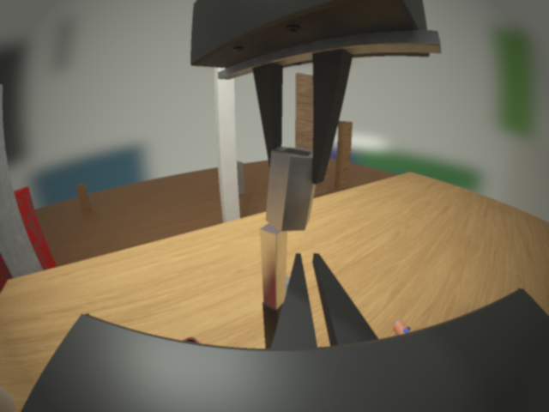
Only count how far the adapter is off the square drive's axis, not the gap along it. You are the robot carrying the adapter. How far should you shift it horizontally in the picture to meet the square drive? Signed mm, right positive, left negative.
-8.2 mm

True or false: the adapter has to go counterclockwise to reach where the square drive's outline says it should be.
False.

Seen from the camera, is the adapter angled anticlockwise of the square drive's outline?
Yes

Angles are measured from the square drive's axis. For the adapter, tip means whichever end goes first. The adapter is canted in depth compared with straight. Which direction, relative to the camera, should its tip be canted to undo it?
Toward the camera

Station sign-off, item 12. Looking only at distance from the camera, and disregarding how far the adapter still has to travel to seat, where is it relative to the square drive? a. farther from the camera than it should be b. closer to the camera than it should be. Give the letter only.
b

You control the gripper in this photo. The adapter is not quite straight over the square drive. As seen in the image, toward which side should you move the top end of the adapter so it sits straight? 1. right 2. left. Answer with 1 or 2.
2

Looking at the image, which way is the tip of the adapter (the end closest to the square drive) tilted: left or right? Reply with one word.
left
